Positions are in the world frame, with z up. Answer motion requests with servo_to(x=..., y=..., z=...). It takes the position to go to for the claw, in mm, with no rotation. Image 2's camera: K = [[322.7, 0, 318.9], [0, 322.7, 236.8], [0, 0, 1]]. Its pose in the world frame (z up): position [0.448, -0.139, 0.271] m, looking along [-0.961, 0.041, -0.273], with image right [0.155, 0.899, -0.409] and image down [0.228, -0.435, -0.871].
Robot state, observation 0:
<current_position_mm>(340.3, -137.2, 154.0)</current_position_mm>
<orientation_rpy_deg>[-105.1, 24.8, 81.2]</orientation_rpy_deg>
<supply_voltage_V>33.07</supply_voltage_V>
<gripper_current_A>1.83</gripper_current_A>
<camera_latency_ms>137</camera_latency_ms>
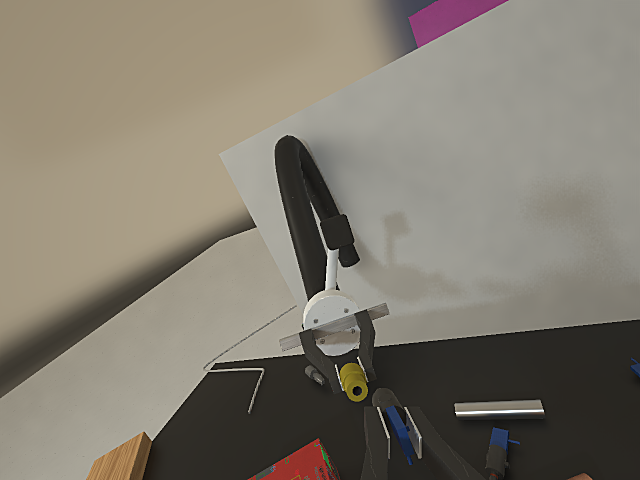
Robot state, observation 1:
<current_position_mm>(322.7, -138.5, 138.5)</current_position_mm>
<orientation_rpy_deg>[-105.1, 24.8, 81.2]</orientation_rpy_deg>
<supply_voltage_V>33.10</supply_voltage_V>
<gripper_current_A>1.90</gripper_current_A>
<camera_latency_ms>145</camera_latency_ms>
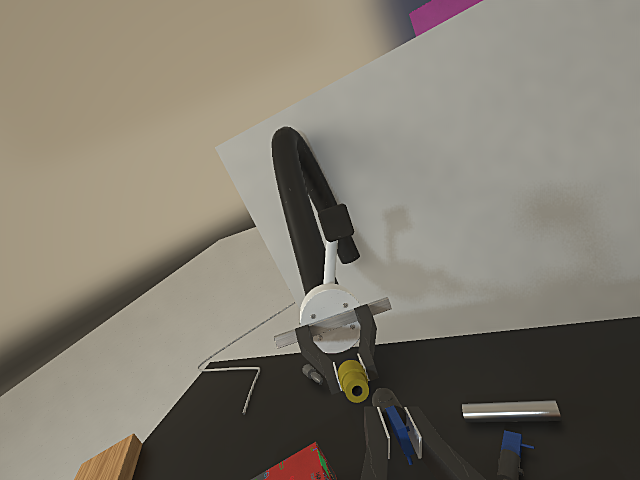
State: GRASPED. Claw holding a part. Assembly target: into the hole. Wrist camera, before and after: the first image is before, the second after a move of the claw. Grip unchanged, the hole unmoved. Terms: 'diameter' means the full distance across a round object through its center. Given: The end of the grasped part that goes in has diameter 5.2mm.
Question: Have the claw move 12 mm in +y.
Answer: servo_to(x=322.7, y=-126.5, z=138.5)

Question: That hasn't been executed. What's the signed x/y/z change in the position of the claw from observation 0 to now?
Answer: (-17.6, -1.3, -15.5)

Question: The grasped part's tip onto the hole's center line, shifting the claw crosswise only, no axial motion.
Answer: servo_to(x=322.0, y=-149.8, z=141.5)
